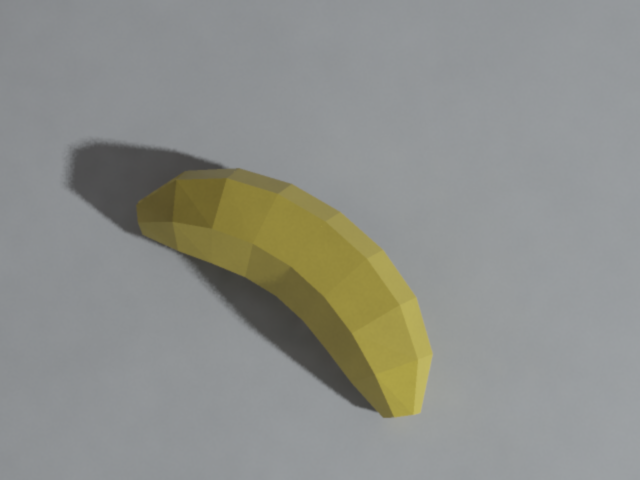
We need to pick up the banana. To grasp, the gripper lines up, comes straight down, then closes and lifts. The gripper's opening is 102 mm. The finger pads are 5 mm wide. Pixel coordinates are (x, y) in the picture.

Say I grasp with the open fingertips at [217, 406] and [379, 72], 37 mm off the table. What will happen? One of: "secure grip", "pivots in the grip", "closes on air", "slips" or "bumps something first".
closes on air

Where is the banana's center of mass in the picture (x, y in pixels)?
[299, 266]
